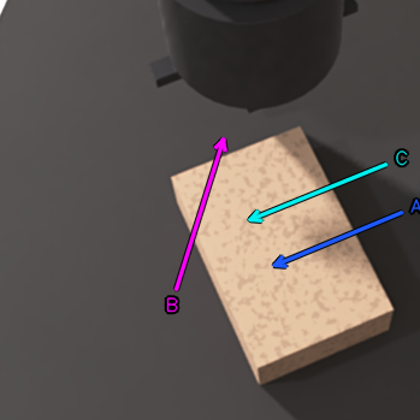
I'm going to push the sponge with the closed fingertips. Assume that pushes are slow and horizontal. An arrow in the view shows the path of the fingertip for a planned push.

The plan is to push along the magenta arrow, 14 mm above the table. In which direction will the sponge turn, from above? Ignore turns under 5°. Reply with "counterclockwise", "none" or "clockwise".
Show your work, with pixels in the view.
The push goes from [176, 289] to [223, 139].
In the view, it goes mostly up.
The center of mass is at [280, 253].
The push's line passes left of the center of mass.
Pushing up, left of the center of mass, turns it clockwise.
Answer: clockwise
